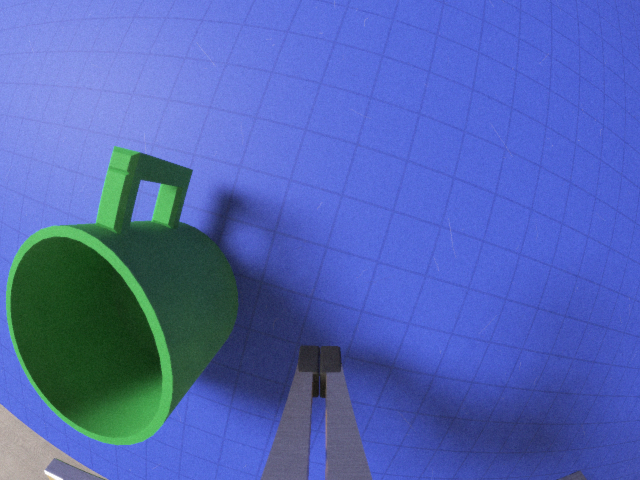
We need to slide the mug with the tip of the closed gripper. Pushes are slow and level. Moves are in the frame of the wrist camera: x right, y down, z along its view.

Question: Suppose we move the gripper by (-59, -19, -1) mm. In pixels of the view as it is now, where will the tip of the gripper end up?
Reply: (184, 310)

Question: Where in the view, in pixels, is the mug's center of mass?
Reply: (139, 299)

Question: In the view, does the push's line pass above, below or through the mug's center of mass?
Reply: Through it

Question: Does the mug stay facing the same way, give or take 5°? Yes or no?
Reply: Yes
